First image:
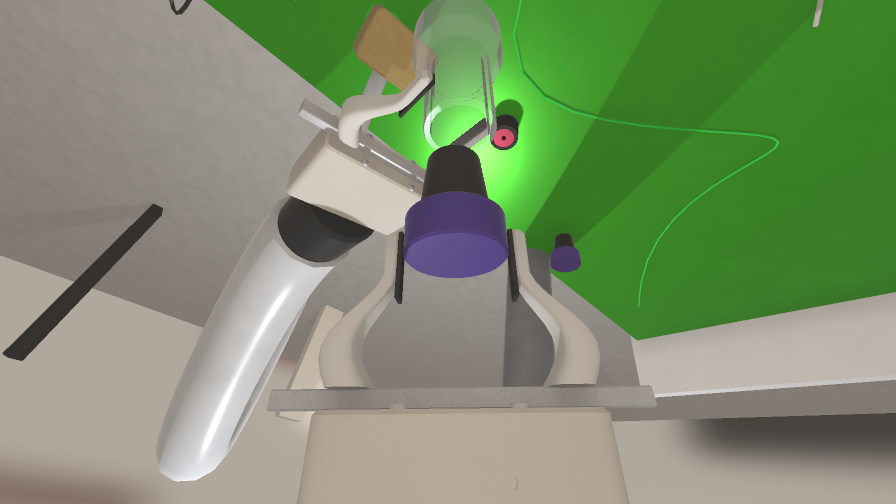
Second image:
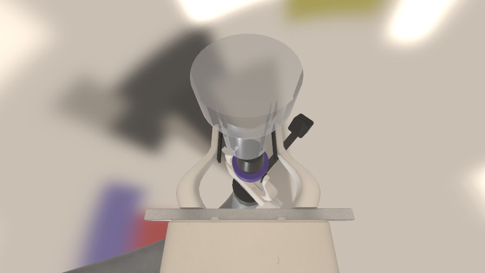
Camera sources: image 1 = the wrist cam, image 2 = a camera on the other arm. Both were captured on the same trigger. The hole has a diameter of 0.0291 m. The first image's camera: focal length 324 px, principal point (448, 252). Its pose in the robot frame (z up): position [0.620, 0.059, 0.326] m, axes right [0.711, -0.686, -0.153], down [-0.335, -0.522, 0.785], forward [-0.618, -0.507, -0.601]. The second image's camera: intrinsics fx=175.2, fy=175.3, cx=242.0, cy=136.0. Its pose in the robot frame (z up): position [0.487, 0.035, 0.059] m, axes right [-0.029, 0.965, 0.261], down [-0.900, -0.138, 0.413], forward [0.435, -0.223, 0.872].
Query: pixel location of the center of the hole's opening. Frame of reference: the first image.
(459, 130)
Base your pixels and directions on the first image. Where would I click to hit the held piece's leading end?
(453, 164)
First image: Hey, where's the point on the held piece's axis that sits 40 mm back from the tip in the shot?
(455, 242)
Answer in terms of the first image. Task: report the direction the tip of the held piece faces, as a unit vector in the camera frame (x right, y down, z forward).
[-0.01, -0.89, 0.46]
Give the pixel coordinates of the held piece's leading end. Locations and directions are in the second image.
(250, 150)
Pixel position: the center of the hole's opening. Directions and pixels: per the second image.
(246, 139)
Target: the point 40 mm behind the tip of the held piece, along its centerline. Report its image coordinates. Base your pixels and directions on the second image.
(250, 163)
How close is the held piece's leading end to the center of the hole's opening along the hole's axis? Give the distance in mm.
22.7 mm
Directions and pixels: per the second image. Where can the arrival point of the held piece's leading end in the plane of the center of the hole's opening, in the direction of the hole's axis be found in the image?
(251, 140)
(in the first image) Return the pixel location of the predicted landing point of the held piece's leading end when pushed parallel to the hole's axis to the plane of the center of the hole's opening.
(453, 128)
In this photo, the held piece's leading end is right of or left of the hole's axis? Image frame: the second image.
Right
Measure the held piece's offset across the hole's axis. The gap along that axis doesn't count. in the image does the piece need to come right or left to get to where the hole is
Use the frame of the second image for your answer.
left
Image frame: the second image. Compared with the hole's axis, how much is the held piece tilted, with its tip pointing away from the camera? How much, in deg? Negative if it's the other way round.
0
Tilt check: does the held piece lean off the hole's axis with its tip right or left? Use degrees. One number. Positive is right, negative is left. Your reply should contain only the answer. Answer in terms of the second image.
0
